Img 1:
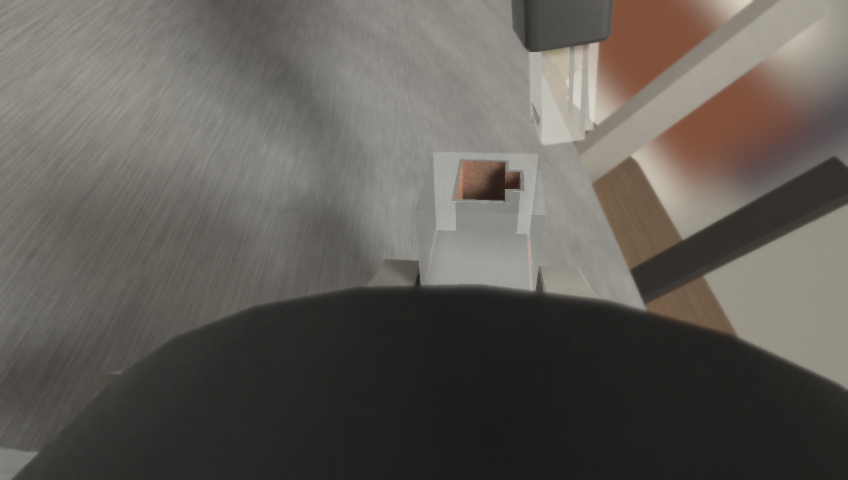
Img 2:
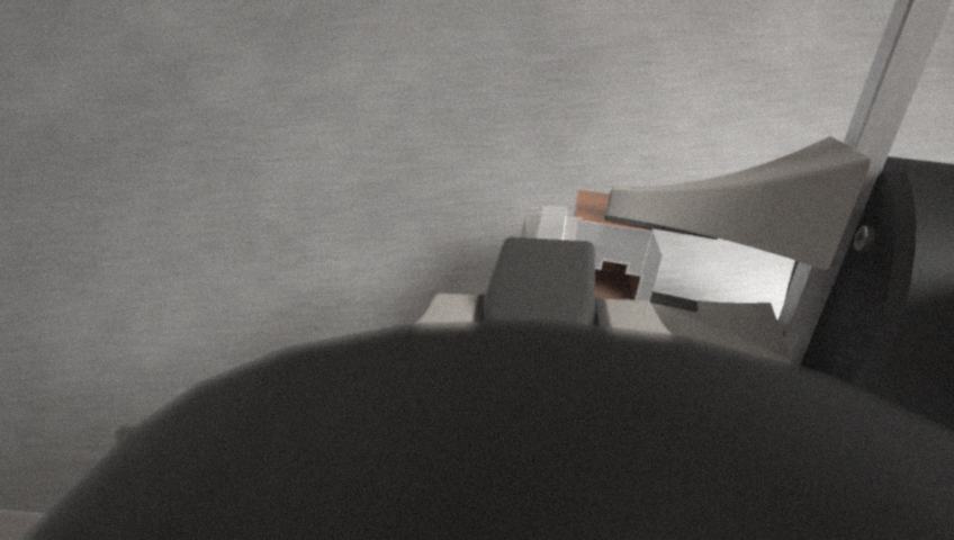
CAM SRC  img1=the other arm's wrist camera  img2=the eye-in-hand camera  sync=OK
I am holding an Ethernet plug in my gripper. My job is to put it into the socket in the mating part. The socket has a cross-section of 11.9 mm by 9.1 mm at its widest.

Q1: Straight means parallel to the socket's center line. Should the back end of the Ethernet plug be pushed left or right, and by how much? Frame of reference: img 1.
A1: Right, 6°
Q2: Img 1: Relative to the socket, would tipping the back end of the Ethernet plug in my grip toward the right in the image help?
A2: Yes
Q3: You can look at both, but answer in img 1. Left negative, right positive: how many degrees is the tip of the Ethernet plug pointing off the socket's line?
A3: 6°
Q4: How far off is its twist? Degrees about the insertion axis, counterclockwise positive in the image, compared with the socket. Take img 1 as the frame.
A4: +7
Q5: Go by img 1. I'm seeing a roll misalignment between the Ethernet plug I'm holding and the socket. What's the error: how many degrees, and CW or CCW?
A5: 7° CCW
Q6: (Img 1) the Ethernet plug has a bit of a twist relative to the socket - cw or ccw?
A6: ccw
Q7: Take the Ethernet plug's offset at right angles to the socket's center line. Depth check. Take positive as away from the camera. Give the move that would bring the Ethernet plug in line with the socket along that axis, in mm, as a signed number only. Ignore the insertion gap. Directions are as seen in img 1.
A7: -14.9
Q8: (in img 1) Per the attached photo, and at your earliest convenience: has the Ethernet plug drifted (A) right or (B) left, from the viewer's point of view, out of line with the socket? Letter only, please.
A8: A
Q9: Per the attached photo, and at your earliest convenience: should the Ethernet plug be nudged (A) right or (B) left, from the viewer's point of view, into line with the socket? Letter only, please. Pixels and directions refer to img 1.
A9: B
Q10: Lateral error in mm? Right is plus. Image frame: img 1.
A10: 10.8 mm
